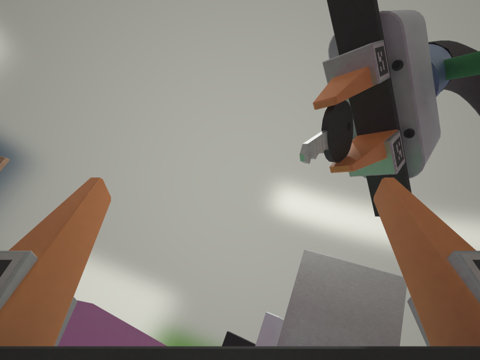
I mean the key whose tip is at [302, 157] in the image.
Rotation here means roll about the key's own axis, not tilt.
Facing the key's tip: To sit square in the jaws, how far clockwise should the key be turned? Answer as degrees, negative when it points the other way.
-10
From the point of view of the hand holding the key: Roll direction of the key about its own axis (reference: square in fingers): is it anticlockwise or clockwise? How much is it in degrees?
10° anticlockwise
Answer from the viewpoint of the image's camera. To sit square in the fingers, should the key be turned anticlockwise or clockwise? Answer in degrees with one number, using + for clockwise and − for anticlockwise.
-10
